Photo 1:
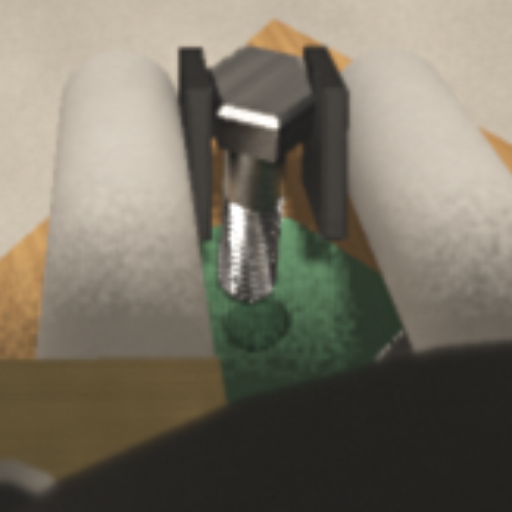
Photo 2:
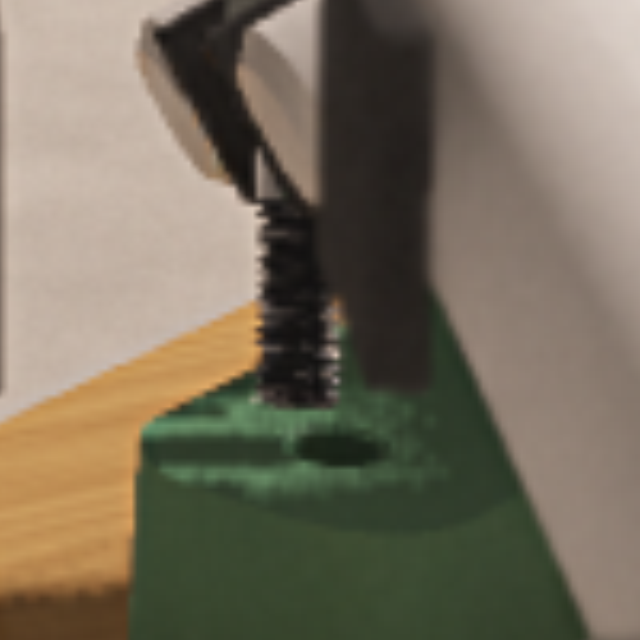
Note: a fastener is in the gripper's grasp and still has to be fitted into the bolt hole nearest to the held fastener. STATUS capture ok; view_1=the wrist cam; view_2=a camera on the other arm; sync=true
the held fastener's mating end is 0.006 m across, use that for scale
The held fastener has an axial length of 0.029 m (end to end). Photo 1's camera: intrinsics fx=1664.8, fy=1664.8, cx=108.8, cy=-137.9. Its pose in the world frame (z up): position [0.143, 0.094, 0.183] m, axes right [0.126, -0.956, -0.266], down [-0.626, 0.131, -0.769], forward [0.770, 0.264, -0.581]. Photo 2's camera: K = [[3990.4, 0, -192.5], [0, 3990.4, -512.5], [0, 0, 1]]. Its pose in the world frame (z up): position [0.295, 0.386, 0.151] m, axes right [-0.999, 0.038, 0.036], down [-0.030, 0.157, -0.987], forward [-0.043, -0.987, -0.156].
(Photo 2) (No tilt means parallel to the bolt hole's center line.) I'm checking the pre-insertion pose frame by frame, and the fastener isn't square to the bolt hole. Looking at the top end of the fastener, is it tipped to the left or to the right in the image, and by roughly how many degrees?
To the left, about 3°
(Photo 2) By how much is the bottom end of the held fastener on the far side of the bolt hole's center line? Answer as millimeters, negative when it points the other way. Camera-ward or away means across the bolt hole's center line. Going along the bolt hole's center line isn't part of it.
-1
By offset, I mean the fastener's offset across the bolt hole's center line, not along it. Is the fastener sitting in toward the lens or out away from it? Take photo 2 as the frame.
in
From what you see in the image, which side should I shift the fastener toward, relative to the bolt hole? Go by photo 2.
The right
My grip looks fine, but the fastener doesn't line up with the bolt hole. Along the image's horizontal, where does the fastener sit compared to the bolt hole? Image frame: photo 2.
To the left of it.
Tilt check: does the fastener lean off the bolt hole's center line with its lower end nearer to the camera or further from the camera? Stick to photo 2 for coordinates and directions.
Nearer
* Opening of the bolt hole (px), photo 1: (256, 320)
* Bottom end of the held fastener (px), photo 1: (247, 278)
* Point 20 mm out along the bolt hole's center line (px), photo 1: (210, 190)
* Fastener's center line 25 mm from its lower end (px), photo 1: (259, 108)
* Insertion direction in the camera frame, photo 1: [0.27, 0.77, 0.58]
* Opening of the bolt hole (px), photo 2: (335, 444)
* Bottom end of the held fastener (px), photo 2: (297, 404)
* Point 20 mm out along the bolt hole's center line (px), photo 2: (352, 161)
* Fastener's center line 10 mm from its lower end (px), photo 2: (297, 254)
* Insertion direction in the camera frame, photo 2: [-0.04, 0.99, 0.16]
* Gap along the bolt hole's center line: 3 mm
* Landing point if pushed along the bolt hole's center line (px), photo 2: (294, 446)
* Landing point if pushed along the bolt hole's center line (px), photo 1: (254, 297)
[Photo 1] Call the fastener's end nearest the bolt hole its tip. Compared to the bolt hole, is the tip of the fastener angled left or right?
Left.
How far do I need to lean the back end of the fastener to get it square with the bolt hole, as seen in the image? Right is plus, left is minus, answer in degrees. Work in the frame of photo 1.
-14°
